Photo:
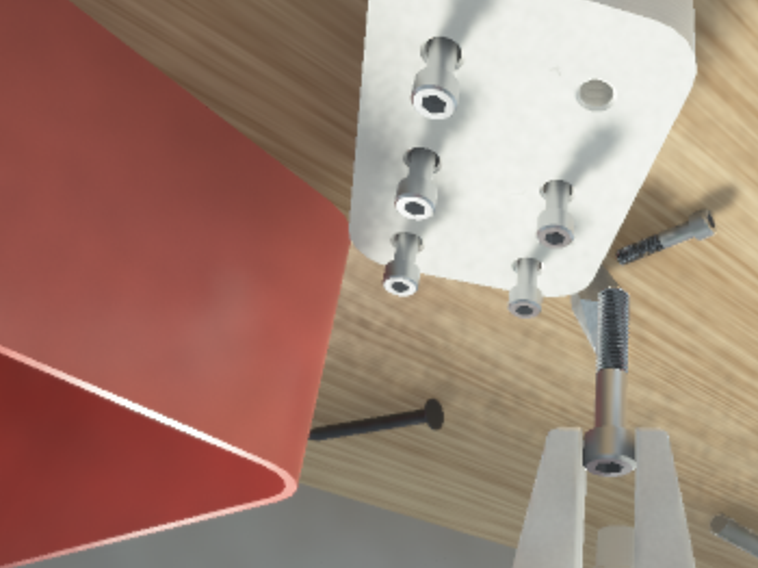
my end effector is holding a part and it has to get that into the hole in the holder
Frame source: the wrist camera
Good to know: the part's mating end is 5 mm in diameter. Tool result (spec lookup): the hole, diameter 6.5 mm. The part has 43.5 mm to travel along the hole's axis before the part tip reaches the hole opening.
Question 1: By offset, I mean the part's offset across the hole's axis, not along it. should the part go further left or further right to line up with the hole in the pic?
further left

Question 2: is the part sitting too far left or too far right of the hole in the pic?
too far right

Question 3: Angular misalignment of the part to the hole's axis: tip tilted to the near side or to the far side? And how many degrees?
1 degree to the near side

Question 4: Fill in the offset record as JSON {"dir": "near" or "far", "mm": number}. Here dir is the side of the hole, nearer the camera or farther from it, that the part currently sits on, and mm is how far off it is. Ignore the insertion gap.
{"dir": "far", "mm": 2}

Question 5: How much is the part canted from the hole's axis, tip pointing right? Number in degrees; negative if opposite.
0

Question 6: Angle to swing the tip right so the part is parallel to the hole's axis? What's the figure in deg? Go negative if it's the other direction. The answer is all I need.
0
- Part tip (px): (614, 295)
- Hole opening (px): (596, 95)
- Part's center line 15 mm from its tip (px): (611, 377)
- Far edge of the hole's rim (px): (595, 108)
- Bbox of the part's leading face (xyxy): [599, 286, 629, 303]
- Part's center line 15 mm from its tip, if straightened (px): (612, 376)
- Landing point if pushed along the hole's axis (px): (618, 103)
